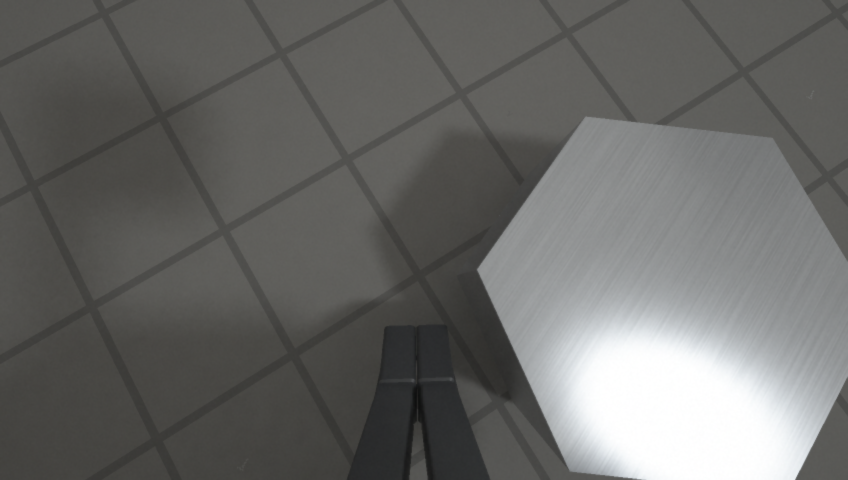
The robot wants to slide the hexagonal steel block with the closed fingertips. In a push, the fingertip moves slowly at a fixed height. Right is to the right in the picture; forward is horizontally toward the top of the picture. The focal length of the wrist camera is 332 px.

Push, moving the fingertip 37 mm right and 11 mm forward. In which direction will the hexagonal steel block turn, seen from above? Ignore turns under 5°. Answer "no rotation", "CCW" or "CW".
no rotation

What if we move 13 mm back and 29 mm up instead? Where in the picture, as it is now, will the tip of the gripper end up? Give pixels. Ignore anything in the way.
[415, 438]

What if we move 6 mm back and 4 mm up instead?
[416, 372]
